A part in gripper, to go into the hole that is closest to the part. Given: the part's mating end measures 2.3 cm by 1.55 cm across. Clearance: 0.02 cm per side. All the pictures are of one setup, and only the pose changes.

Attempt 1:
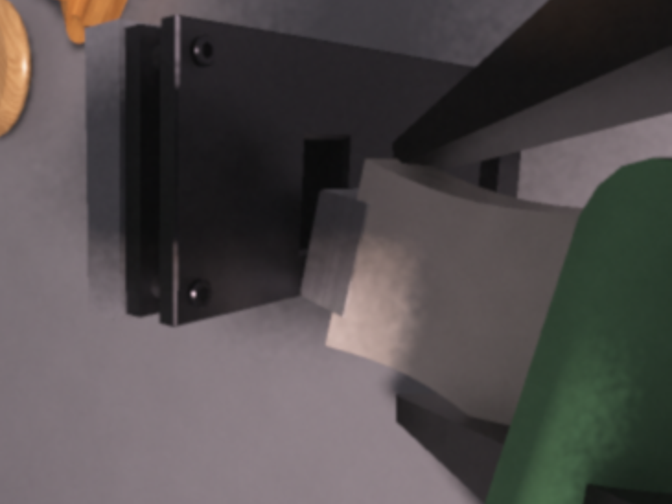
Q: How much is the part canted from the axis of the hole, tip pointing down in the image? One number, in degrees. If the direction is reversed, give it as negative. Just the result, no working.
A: -12
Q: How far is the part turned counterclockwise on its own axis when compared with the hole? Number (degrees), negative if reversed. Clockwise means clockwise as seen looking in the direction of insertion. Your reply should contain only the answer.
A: 0
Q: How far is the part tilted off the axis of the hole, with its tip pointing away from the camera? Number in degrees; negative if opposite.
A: 12
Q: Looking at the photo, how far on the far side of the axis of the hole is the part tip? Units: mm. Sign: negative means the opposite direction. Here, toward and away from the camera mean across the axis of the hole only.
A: -0.3

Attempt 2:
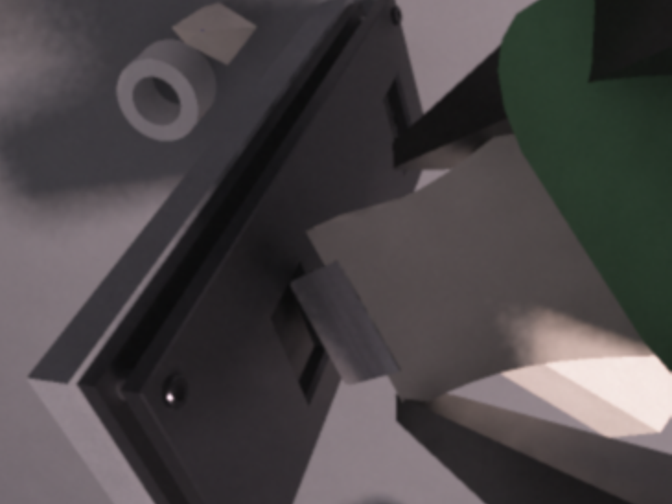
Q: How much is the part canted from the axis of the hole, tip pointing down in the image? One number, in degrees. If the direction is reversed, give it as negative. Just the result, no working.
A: 19
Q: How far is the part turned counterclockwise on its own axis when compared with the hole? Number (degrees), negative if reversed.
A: -25
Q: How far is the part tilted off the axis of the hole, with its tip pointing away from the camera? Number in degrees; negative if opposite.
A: 15
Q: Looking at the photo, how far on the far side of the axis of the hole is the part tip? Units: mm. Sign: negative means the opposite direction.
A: 2.7

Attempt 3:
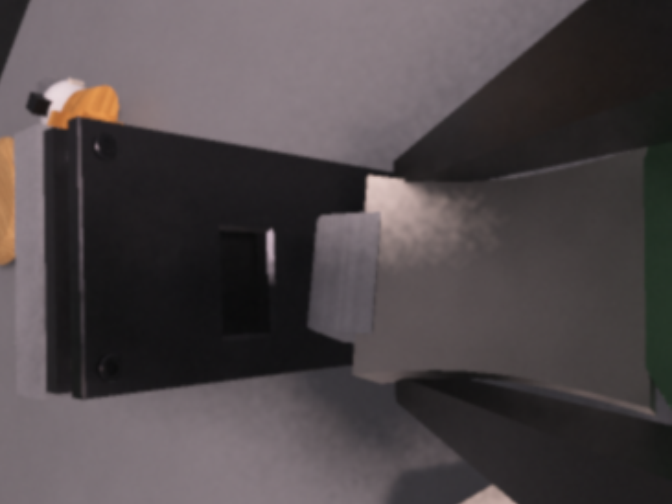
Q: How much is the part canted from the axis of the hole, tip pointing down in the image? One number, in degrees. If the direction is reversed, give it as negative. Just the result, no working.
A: -3
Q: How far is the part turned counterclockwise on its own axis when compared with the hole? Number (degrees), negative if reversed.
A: -13
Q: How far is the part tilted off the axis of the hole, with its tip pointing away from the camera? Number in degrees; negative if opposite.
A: -11
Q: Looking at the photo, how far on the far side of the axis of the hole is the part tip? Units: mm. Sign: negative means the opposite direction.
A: 2.9

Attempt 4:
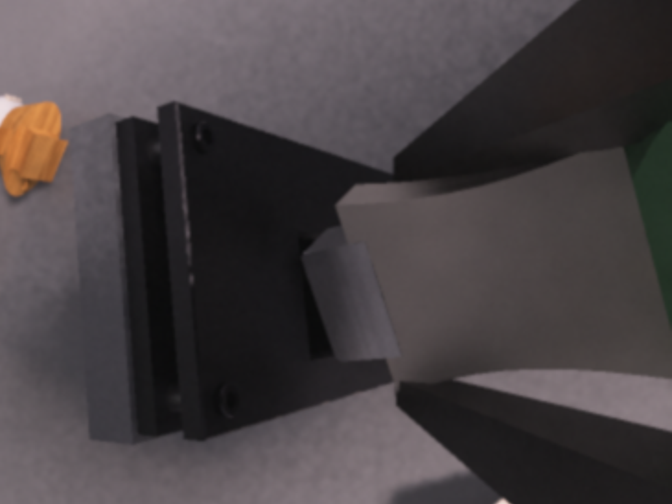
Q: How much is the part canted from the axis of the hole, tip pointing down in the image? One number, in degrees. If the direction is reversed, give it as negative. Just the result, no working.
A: 4
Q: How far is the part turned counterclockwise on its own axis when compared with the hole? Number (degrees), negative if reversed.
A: 23
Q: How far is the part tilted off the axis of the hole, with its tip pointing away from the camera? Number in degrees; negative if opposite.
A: -3
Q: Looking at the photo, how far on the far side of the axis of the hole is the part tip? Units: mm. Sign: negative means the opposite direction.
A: 0.0

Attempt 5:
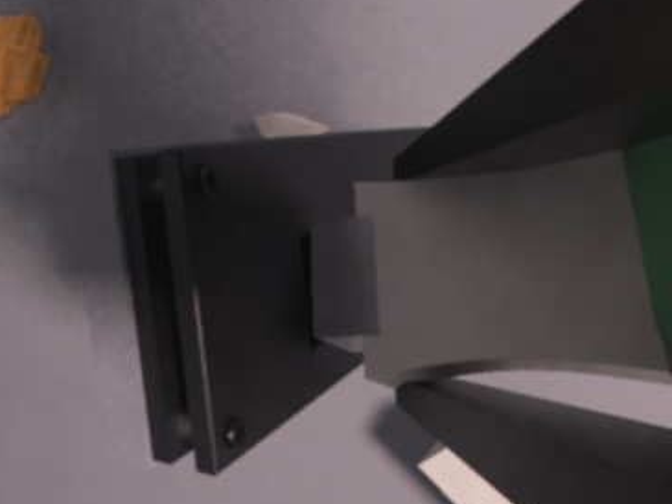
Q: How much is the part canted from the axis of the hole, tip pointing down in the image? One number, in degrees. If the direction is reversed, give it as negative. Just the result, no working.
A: 8
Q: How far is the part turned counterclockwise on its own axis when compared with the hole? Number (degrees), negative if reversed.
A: -26
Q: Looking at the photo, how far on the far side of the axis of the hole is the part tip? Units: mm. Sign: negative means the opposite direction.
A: -2.0

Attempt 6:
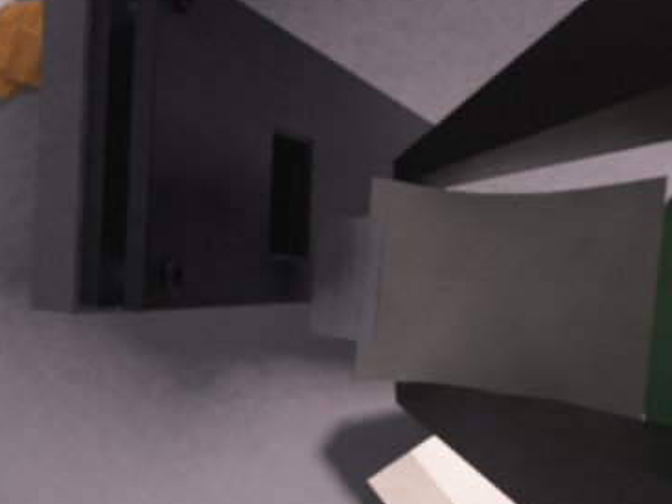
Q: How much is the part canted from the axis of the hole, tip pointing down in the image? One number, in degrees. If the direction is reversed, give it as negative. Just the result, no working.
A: -3
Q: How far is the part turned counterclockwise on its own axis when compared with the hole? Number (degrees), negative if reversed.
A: 0
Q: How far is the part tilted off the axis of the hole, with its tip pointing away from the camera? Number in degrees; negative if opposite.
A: -1
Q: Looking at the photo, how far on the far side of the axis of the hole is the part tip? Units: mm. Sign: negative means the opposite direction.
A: 8.8

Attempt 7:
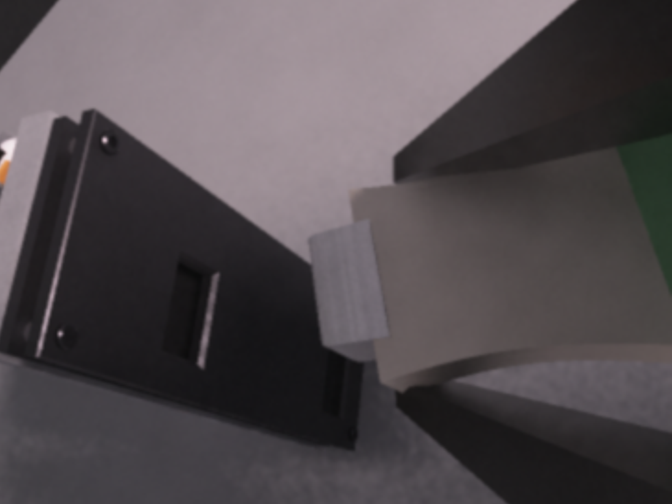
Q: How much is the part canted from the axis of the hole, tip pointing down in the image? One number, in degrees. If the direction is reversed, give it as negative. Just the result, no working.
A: 14
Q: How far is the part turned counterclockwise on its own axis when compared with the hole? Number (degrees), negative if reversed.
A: 1
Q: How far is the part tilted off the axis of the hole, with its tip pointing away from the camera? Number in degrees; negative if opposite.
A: -3
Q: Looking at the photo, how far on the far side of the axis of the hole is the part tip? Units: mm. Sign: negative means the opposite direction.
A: -3.2

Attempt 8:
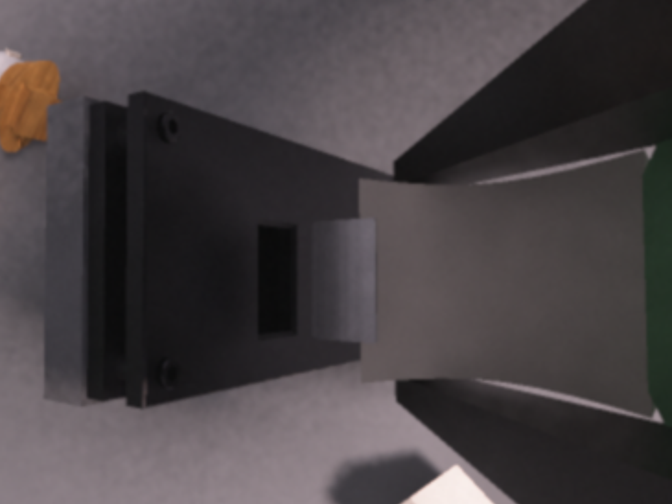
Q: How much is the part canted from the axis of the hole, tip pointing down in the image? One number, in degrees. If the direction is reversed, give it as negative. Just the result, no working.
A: 0
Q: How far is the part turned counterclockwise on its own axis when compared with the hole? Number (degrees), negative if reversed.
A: 0
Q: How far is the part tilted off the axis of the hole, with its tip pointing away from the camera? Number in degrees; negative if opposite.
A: 0
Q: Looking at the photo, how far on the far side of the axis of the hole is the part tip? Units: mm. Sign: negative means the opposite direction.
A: 0.0
